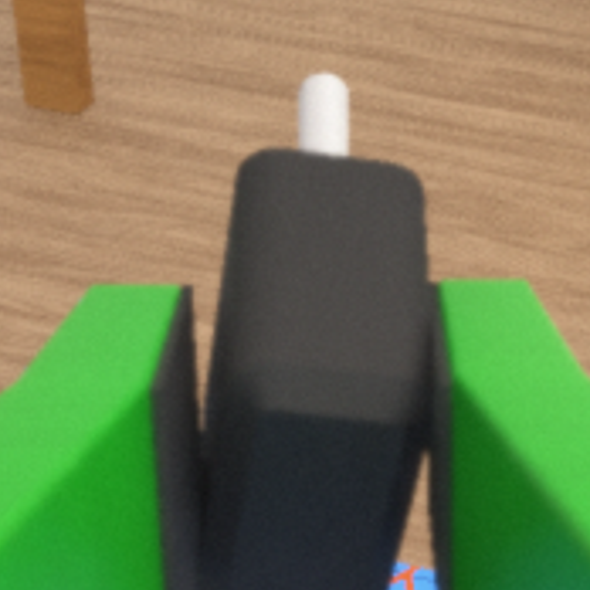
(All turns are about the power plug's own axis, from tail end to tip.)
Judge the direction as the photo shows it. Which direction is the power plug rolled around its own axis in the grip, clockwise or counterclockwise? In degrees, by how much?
Clockwise, 10.3°
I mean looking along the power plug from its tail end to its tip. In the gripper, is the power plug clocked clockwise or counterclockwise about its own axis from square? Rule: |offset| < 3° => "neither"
Clockwise
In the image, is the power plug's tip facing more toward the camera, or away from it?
Away
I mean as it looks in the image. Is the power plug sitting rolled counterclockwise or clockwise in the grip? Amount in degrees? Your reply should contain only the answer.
Clockwise, 10.3°
